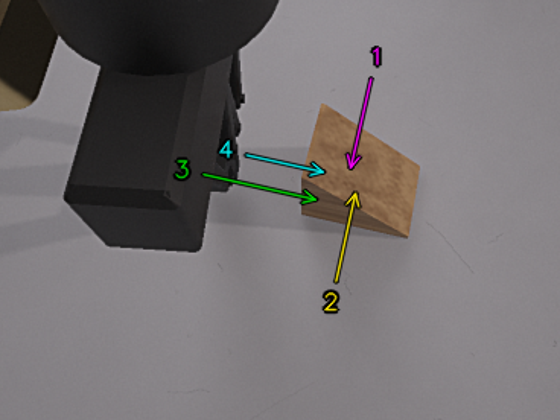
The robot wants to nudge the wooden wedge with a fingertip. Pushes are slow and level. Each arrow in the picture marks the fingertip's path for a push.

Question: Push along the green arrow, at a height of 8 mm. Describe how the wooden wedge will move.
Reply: It slides, and turns counterclockwise by about 10° (seen from above).

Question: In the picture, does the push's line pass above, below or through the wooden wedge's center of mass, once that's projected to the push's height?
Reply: Below it

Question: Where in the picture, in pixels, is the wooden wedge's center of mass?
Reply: (348, 175)

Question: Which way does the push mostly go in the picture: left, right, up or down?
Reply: right
